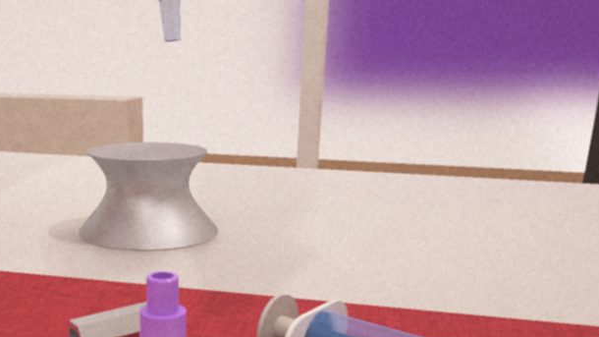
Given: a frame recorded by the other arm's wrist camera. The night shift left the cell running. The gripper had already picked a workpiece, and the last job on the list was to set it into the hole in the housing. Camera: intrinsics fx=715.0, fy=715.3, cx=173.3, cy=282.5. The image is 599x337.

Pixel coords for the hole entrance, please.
(162, 275)
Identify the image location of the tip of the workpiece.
(172, 40)
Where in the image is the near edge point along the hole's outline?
(162, 279)
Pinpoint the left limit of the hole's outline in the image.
(151, 275)
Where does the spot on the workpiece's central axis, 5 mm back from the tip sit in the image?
(171, 18)
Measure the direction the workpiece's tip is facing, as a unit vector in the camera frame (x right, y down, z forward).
[0.08, 0.91, 0.40]
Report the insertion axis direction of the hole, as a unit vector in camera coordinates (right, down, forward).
[0.00, 0.95, 0.32]
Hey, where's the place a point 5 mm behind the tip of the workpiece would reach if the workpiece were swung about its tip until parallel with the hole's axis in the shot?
(172, 18)
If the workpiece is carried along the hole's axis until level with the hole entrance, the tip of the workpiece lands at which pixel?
(173, 277)
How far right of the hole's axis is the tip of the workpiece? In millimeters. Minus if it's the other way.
2.9
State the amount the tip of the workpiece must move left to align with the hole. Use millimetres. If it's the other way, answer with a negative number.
2.9
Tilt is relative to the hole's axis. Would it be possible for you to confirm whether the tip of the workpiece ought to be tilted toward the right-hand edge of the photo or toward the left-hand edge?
It ought to be tilted toward the left-hand edge.
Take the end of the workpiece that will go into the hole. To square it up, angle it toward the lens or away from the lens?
Toward the lens
